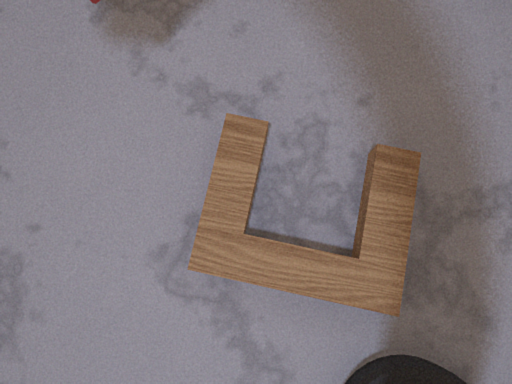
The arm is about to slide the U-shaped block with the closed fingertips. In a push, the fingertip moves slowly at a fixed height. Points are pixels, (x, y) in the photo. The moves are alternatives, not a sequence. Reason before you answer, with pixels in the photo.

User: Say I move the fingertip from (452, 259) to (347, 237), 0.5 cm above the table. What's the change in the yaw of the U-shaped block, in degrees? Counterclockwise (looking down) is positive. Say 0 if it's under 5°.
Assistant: Center of mass: (303, 226)
The line of the push goes through the center of mass.
That leaves almost no lever to turn it.
Answer: 0

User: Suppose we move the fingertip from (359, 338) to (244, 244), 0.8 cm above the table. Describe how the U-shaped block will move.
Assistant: Center of mass: (303, 226)
Looking along the push, its line passes 3.2 cm left of the center of mass.
Pushing on the left turns it clockwise.
Answer: It slides, and turns clockwise by about 15° (seen from above).

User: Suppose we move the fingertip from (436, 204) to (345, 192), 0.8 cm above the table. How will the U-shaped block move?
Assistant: Center of mass: (303, 226)
Looking along the push, its line passes 2.6 cm right of the center of mass.
Pushing on the right turns it counterclockwise.
Answer: It slides, and turns counterclockwise by about 10° (seen from above).

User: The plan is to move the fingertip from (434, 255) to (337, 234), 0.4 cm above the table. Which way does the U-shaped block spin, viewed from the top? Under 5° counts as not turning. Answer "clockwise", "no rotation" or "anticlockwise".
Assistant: Center of mass: (303, 226)
Looking along the push, its line passes 0.1 cm right of the center of mass.
That leaves almost no lever to turn it.
Answer: no rotation

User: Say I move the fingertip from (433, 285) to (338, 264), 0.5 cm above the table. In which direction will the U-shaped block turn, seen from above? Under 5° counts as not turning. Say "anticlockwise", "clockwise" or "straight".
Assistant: Center of mass: (303, 226)
Looking along the push, its line passes 1.8 cm left of the center of mass.
Pushing on the left turns it clockwise.
Answer: clockwise

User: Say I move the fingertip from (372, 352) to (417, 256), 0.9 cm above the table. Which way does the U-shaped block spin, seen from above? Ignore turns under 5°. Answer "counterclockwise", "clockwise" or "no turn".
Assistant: Center of mass: (303, 226)
Looking along the push, its line passes 7.2 cm right of the center of mass.
Pushing on the right turns it counterclockwise.
Answer: counterclockwise
